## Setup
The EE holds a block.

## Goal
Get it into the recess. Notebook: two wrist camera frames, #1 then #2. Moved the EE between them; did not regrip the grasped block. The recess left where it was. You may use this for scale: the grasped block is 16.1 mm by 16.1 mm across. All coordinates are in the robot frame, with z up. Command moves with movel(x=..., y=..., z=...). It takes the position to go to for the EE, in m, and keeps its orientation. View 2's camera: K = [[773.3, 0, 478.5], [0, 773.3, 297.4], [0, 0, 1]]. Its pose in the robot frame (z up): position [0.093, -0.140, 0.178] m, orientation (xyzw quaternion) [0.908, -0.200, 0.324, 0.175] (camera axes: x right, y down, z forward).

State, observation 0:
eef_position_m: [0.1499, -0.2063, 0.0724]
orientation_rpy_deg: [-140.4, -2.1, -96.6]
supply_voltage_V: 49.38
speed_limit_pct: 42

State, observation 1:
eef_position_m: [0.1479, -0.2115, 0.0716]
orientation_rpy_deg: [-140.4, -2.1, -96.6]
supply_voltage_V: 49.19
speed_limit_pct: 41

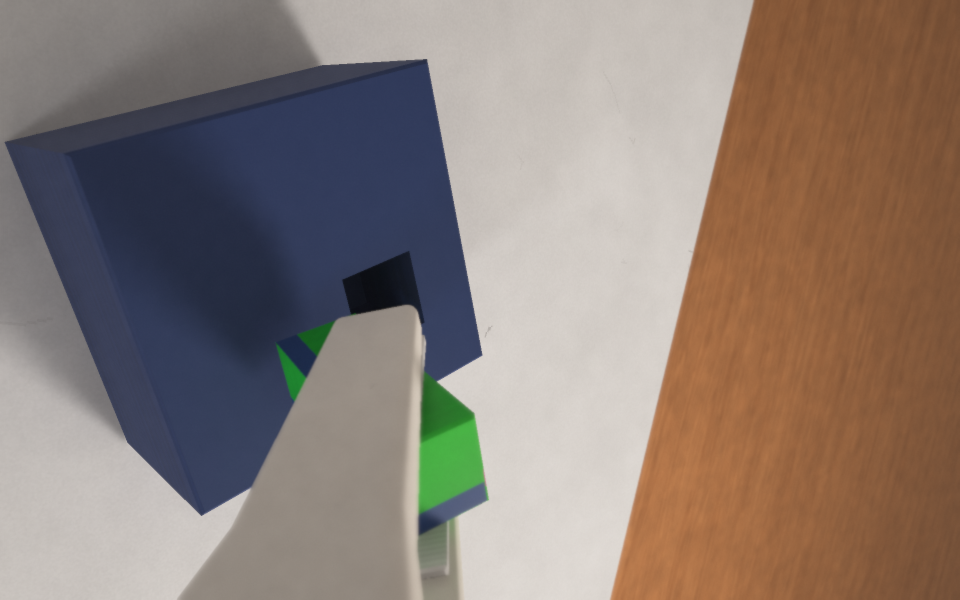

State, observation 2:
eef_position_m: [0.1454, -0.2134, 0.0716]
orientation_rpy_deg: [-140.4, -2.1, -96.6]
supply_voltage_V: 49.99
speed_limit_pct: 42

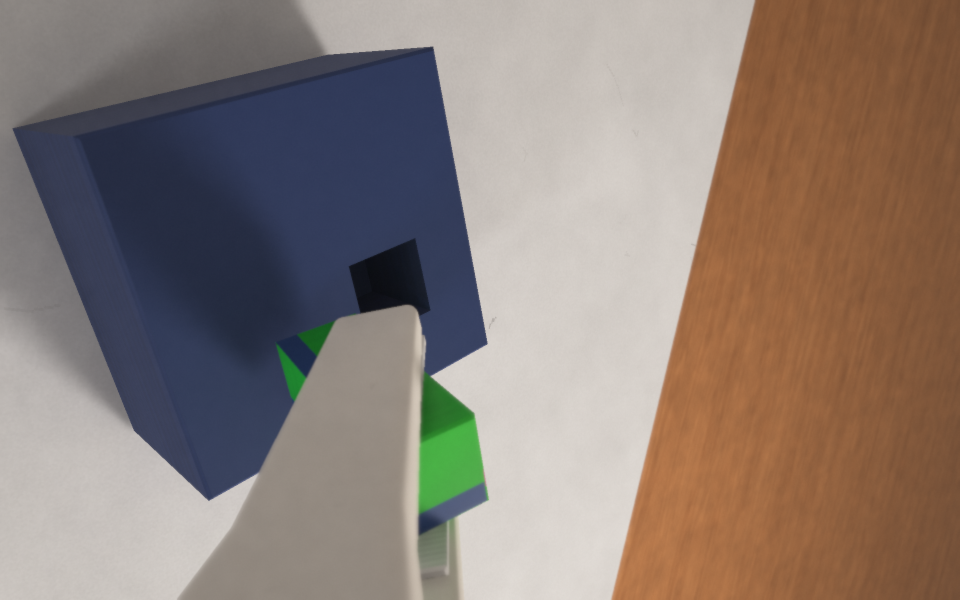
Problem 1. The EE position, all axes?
[0.1454, -0.2134, 0.0716]
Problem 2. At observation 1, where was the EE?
[0.1479, -0.2115, 0.0716]
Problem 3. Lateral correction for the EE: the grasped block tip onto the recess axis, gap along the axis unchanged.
movel(x=0.1687, y=-0.2110, z=0.0716)
